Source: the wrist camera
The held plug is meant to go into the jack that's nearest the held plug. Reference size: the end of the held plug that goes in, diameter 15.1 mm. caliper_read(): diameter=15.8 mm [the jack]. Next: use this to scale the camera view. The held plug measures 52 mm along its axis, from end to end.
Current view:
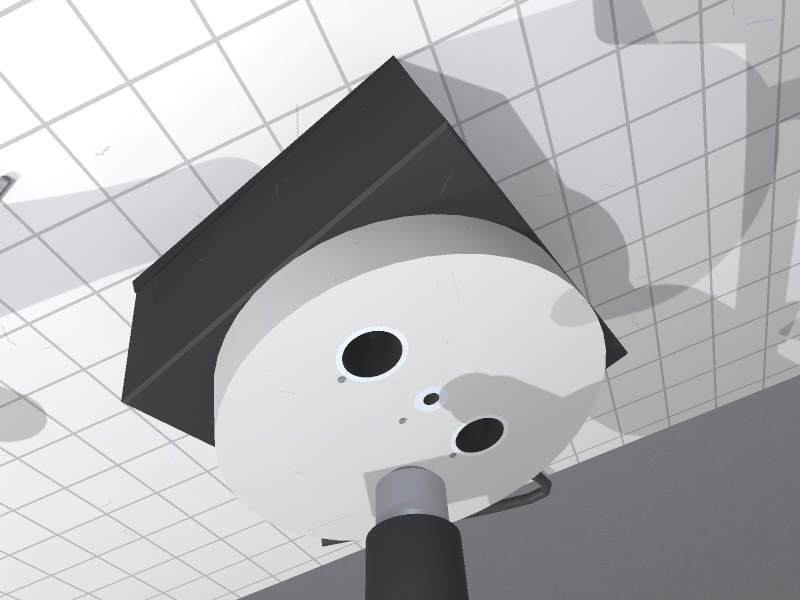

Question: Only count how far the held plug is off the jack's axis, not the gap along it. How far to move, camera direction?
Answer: 7.0 mm toward the camera.
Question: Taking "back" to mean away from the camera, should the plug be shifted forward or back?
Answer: forward
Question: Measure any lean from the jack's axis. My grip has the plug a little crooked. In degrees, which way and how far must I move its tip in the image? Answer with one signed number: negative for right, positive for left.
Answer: 12°
